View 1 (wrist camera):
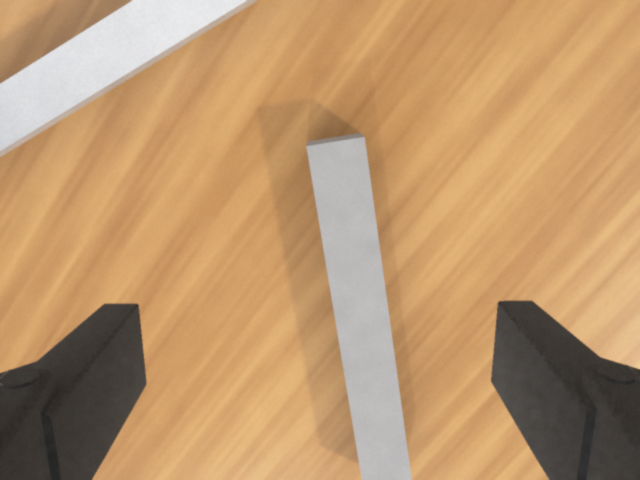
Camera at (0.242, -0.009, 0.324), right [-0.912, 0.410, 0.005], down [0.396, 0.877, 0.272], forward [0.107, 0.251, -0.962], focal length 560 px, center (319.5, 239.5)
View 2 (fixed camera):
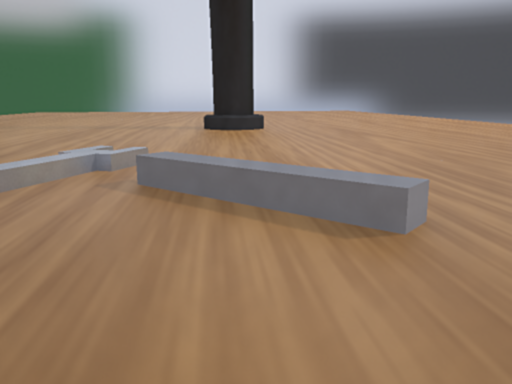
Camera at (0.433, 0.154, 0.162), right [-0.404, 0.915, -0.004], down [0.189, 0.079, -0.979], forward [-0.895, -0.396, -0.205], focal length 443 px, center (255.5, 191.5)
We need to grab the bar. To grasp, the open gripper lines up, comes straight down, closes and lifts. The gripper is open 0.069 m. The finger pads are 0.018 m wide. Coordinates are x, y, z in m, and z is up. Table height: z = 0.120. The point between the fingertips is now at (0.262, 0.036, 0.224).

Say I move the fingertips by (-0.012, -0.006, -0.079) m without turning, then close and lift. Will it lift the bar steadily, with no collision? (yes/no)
no
